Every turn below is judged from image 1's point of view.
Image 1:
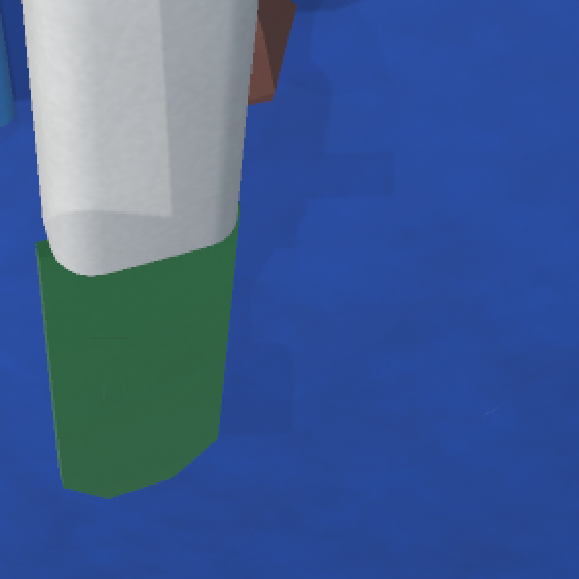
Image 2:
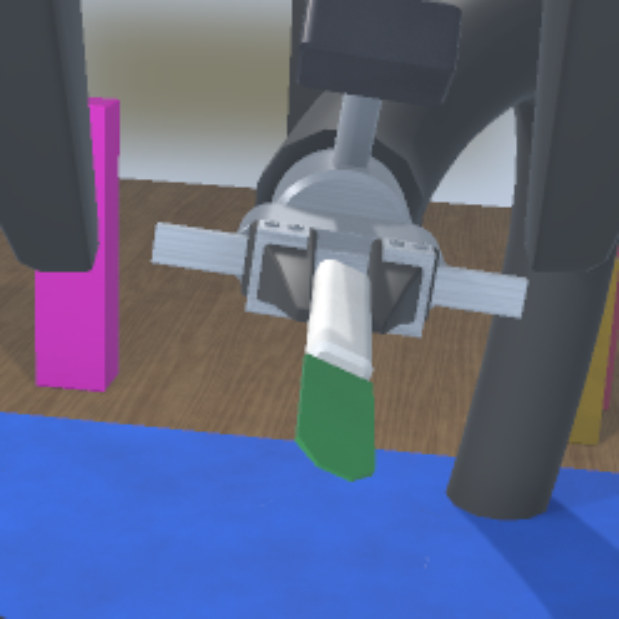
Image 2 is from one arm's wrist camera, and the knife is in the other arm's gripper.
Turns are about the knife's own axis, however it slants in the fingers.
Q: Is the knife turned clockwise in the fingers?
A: No
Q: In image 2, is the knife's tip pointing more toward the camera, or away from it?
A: Toward
